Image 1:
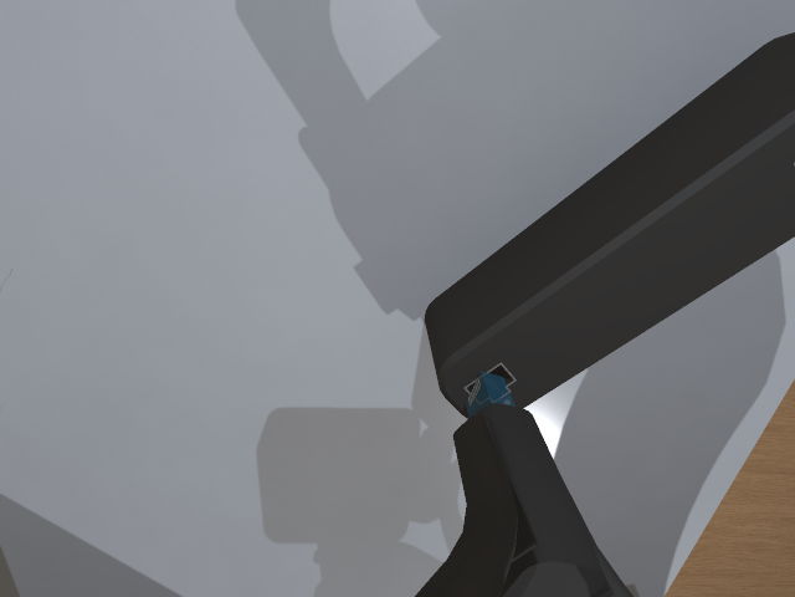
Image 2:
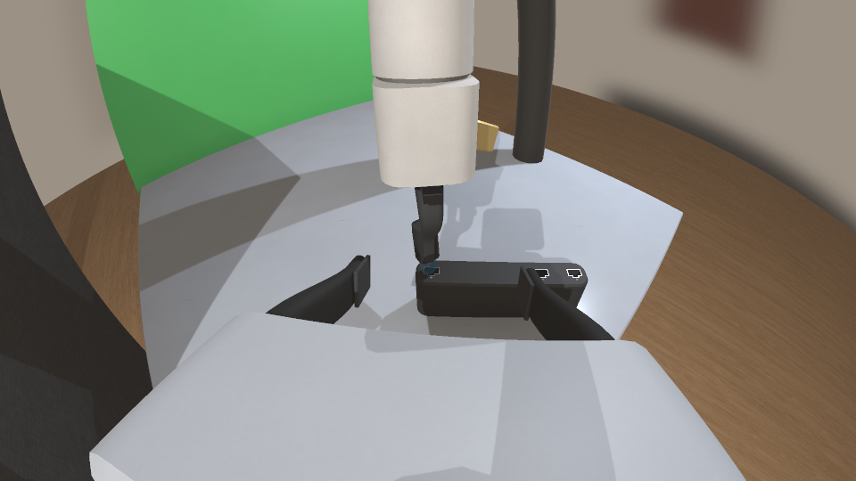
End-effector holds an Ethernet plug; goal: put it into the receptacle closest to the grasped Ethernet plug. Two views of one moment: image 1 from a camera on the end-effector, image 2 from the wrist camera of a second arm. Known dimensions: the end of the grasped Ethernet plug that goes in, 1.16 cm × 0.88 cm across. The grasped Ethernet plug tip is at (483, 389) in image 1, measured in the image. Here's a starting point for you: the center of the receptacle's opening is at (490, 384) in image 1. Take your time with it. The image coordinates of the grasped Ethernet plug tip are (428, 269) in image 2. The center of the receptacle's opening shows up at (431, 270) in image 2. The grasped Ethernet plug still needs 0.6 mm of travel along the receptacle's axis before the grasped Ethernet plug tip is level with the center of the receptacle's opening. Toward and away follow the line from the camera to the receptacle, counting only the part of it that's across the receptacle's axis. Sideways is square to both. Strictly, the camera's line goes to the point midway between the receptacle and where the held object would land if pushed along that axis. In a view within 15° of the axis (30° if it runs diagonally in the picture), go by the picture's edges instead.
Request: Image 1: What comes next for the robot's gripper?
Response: Swing the Ethernet plug's back end 3.0° right and 2.5° closer to the camera, pivoting on its tip. Twist it 32.7° clockwise, as seen from its back end. Move the Ethernet plug 2.2 mm right. Then guide it straight in.
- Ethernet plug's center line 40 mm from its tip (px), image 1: (532, 539)
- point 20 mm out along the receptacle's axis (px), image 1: (513, 437)
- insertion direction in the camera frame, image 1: [-0.02, -0.38, 0.93]
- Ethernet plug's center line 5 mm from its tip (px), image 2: (428, 265)
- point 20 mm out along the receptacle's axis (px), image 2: (431, 252)
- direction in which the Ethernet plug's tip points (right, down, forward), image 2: [0.06, 0.76, 0.64]
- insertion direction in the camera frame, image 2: [0.00, 0.78, 0.62]
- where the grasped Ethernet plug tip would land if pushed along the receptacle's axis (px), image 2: (428, 270)
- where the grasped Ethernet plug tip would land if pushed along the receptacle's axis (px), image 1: (483, 388)
